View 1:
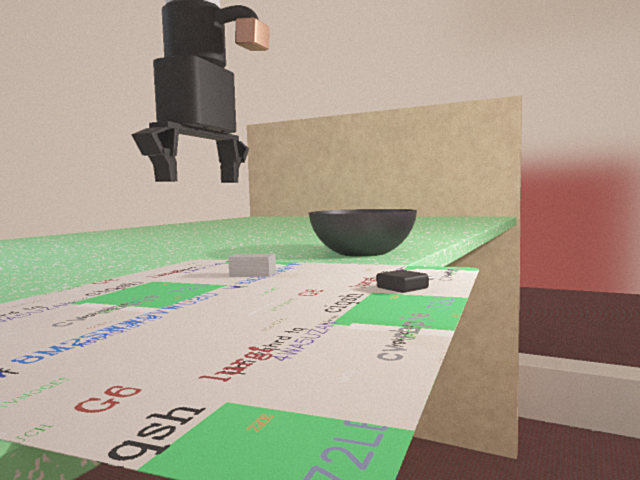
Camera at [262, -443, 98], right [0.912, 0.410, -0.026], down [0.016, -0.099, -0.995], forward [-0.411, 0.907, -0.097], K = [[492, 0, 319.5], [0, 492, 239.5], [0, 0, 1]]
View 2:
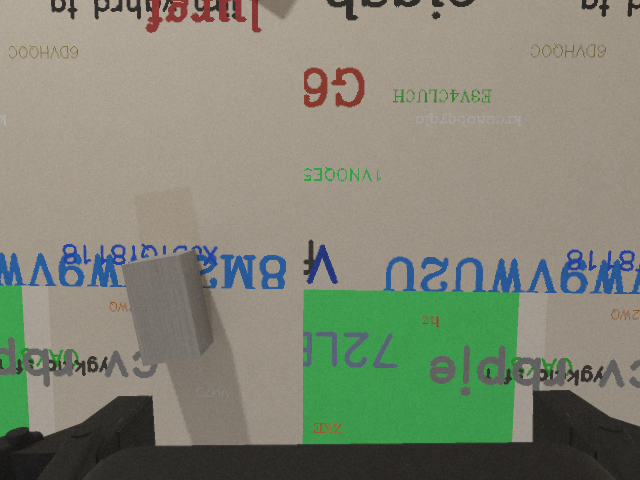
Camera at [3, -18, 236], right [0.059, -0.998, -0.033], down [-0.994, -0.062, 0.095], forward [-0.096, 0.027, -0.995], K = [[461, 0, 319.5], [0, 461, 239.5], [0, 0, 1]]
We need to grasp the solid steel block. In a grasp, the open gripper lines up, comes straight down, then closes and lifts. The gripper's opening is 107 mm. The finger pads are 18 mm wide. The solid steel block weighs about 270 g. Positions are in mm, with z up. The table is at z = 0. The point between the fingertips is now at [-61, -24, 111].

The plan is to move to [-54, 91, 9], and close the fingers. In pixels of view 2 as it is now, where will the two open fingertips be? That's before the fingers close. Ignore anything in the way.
[11, 297] and [218, 292]

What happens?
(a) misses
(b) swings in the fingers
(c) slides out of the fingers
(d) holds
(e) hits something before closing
d
